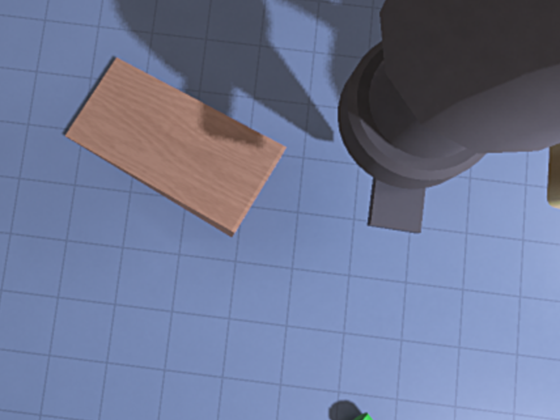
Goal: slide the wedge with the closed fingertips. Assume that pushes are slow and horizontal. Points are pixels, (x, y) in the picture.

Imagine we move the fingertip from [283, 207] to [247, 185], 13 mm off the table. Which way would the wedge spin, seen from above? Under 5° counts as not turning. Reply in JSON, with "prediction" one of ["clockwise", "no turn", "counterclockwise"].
{"prediction": "no turn"}
